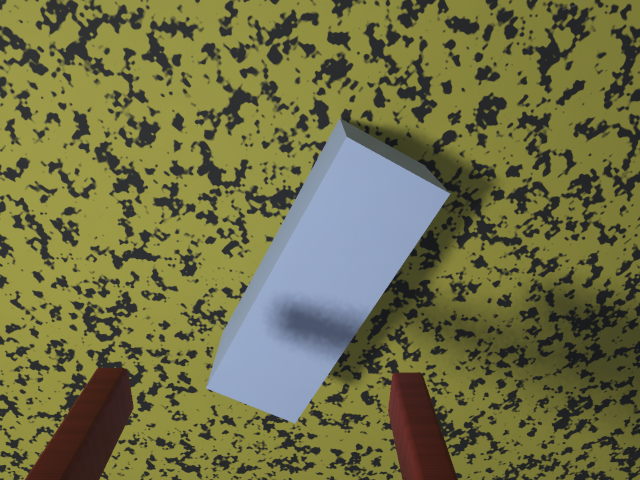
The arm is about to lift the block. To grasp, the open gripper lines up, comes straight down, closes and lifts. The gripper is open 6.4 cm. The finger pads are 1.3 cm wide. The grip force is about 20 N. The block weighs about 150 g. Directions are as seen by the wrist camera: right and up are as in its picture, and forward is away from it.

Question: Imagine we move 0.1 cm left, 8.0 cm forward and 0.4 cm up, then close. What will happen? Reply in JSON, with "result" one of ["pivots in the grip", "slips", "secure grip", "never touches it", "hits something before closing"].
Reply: {"result": "secure grip"}
